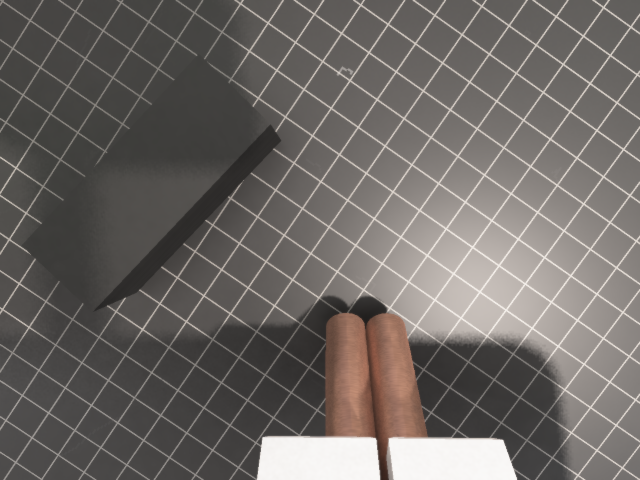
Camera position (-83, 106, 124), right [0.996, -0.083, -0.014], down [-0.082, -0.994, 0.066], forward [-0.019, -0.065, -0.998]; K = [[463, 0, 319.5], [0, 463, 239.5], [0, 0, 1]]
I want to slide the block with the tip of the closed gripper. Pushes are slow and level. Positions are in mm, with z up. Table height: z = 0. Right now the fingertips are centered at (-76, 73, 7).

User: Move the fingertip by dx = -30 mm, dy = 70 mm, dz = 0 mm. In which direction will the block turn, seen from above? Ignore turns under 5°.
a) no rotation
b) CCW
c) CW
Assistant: b

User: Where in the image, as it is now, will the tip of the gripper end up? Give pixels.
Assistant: (223, 70)

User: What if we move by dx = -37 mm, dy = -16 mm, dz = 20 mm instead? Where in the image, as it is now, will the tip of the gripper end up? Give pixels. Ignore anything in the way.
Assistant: (209, 446)
